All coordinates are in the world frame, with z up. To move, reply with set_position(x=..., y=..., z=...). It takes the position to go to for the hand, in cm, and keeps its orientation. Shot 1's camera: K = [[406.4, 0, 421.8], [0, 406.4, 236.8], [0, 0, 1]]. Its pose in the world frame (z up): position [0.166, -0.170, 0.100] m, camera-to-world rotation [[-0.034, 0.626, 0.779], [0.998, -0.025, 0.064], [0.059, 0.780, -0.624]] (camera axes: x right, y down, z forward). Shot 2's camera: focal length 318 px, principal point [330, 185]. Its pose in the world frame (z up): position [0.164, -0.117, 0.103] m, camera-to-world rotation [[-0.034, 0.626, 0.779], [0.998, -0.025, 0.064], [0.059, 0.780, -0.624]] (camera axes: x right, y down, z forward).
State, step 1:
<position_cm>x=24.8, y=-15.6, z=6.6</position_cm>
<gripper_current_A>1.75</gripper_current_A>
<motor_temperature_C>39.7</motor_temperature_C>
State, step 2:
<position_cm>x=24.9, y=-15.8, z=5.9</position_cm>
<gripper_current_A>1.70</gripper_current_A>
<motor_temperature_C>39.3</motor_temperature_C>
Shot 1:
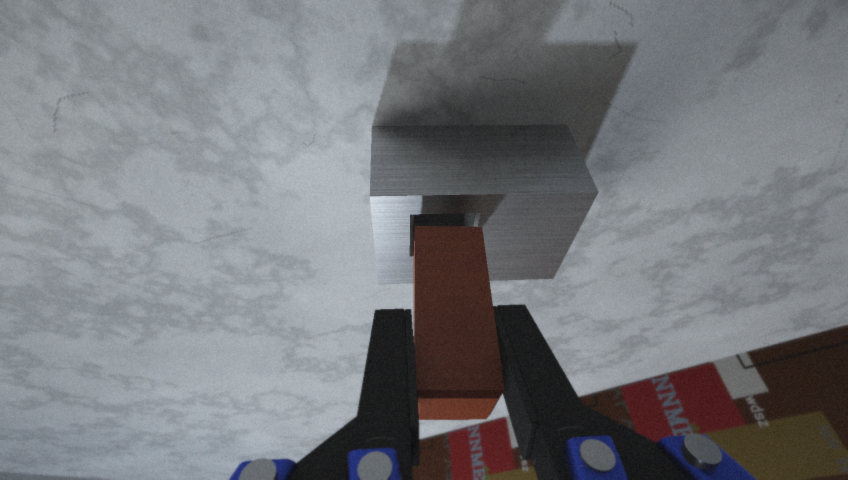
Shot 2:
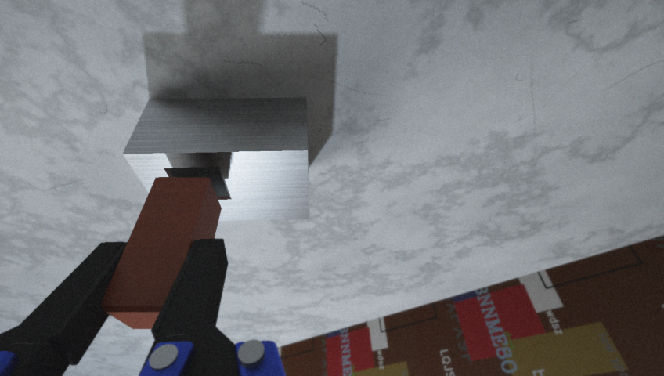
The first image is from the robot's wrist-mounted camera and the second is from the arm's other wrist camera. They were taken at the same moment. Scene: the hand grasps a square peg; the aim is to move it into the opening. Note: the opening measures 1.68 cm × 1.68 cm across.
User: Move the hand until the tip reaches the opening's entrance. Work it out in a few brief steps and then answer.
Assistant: Now at x=24.9, y=-15.8, z=5.9
Move by x=0.5, y=0.0, z=-0.6
x: 24.9 + 0.5 = 25.4
y: -15.8 + 0.0 = -15.8
z: 5.9 - 0.6 = 5.3
Final answer: set_position(x=25.4, y=-15.8, z=5.3)
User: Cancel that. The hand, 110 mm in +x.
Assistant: set_position(x=35.9, y=-15.8, z=5.9)
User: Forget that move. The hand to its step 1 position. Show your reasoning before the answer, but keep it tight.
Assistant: Now at x=24.9, y=-15.8, z=5.9
Move by x=-0.1, y=0.2, z=0.7
x: 24.9 - 0.1 = 24.8
y: -15.8 + 0.2 = -15.6
z: 5.9 + 0.7 = 6.6
Final answer: set_position(x=24.8, y=-15.6, z=6.6)
